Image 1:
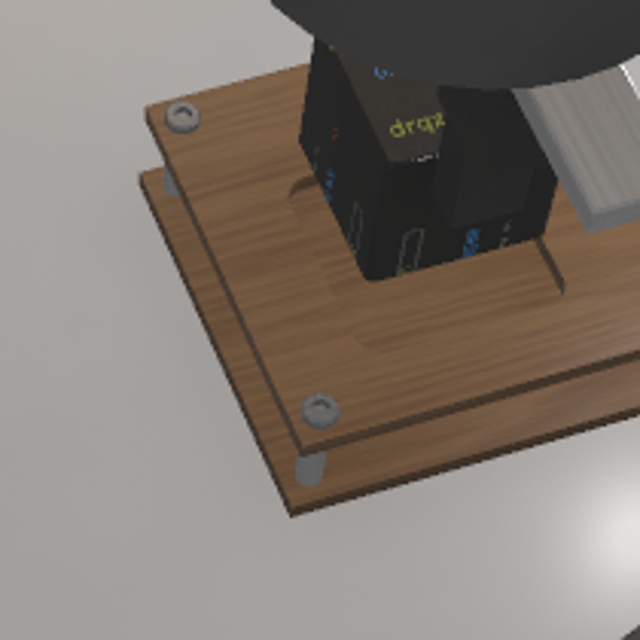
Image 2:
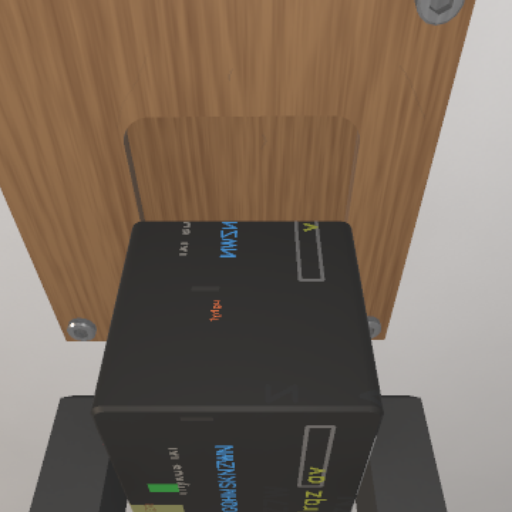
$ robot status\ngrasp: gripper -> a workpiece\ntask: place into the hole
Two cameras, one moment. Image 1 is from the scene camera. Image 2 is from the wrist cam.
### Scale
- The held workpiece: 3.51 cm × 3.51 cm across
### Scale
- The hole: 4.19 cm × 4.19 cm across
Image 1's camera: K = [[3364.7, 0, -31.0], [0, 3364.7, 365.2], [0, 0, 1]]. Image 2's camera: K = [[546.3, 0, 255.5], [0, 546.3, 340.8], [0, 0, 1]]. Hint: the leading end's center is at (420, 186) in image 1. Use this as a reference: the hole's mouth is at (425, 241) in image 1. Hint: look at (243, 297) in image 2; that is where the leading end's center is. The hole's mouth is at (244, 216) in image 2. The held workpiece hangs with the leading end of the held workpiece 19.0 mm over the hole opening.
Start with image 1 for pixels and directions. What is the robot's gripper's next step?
Shift the workpiece 3 mm right. Then slide it straight in.
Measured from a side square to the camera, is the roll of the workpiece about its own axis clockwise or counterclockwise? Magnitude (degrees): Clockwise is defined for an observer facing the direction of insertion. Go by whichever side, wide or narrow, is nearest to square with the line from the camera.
Counterclockwise, 31.7°
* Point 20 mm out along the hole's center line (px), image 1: (439, 177)
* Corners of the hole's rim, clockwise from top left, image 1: (279, 183), (483, 128), (574, 299), (364, 359)
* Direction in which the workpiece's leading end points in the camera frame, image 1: [-0.01, 0.55, 0.84]
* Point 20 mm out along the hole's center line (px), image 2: (242, 287)
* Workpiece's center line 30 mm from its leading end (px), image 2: (240, 443)
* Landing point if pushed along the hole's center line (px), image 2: (245, 231)
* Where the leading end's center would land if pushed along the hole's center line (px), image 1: (407, 246)
